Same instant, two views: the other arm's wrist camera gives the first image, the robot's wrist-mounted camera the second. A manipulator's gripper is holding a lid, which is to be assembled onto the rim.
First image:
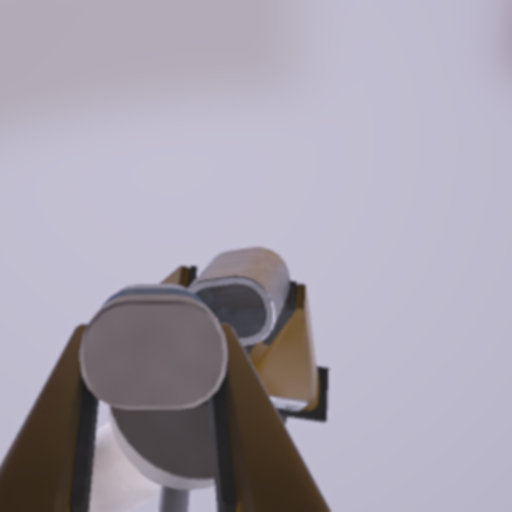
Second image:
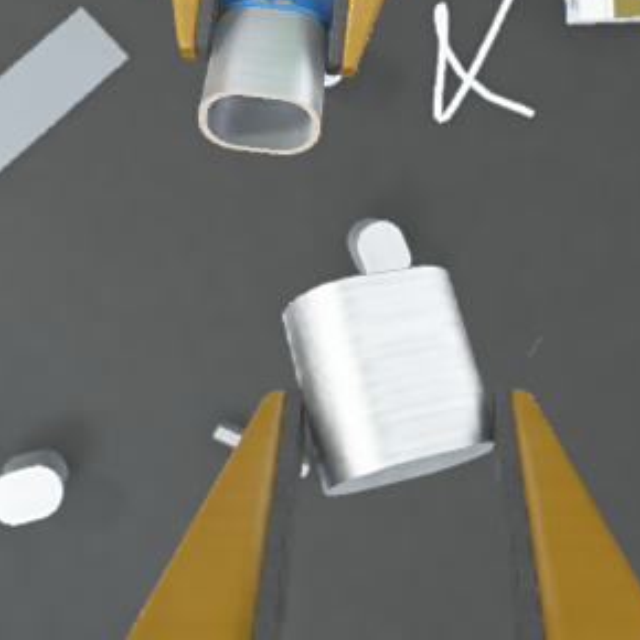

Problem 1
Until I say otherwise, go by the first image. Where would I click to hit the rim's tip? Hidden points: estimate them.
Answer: (153, 317)
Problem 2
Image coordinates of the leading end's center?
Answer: (227, 312)
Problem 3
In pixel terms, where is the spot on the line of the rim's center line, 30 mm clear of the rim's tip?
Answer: (153, 303)
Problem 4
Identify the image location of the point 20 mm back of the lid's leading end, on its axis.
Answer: (245, 283)
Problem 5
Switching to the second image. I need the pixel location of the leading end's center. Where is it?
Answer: (366, 293)
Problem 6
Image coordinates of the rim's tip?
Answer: (259, 123)
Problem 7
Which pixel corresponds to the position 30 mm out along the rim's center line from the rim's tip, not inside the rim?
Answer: (235, 284)
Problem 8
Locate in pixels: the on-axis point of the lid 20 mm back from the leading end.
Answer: (406, 441)
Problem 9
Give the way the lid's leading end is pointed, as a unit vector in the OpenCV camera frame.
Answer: [-0.27, -0.87, 0.40]
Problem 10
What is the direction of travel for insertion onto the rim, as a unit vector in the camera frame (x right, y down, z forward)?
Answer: [0.01, -0.71, 0.70]
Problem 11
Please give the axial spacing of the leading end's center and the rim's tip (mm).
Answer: 31 mm
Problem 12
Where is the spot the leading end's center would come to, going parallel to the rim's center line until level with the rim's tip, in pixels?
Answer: (374, 126)
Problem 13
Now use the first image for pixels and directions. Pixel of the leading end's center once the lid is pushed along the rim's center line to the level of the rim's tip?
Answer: (241, 329)
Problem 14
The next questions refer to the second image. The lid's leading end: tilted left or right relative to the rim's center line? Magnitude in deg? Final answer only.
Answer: left, 18.6 deg
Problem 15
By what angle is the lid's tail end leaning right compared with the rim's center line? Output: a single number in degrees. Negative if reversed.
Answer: 18.6
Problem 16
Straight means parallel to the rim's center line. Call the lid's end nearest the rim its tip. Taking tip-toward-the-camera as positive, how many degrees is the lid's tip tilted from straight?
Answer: 17.3 degrees
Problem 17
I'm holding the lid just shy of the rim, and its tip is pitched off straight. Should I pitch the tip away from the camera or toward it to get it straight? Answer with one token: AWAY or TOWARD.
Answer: AWAY
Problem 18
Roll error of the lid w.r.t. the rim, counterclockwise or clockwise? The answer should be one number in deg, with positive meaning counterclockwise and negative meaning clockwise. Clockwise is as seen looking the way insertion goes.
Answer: -11.7
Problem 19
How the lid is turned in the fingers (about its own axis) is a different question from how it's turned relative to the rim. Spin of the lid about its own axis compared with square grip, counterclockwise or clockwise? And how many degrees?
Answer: clockwise, 22.7 deg
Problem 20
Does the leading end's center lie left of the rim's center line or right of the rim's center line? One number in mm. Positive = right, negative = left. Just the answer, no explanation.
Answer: 18
